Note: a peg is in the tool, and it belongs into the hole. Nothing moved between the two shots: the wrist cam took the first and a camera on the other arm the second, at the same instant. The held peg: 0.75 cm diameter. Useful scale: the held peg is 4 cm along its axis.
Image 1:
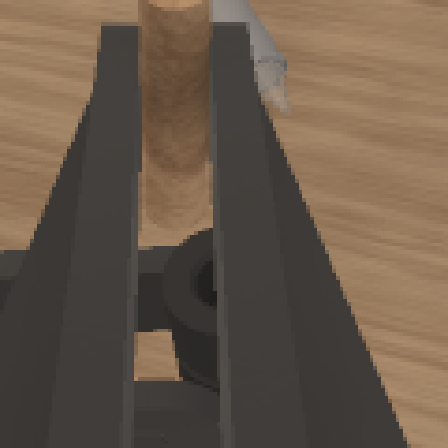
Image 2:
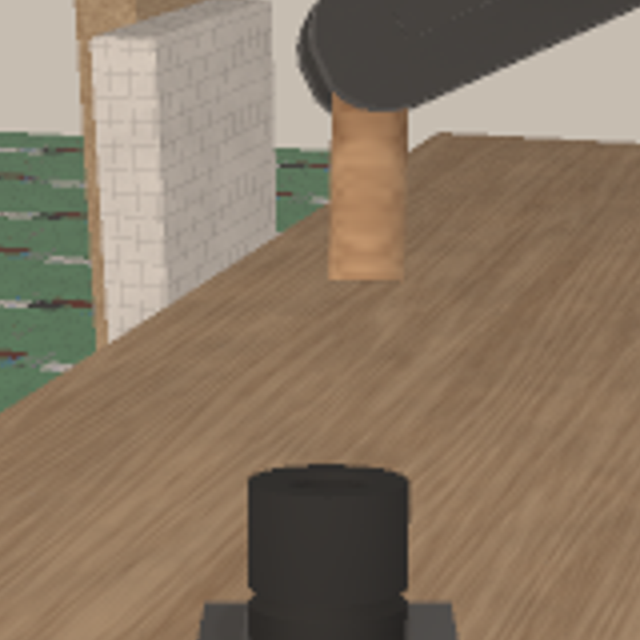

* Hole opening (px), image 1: [226, 278]
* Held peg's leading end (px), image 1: [175, 204]
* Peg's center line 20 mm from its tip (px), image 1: [175, 100]
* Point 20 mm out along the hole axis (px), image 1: [210, 184]
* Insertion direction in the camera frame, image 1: [0.11, 0.70, 0.71]
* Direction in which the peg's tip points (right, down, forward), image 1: [0.00, 0.68, 0.73]
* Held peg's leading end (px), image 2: [366, 280]
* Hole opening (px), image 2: [328, 480]
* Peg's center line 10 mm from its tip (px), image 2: [368, 177]
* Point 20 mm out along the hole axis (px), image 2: [329, 286]
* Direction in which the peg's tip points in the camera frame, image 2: [-0.02, 0.99, 0.14]
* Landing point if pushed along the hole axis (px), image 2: [364, 487]
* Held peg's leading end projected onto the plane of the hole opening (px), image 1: [194, 302]

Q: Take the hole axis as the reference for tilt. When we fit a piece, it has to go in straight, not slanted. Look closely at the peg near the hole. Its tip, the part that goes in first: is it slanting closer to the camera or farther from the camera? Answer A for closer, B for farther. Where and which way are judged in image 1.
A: B

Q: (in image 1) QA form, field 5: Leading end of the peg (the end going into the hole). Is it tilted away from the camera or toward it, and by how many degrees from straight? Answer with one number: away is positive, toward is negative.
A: 2°

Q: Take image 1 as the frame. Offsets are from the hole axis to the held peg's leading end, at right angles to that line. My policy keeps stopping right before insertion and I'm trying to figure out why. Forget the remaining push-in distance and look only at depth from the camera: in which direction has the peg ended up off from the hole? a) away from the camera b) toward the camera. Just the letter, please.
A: b
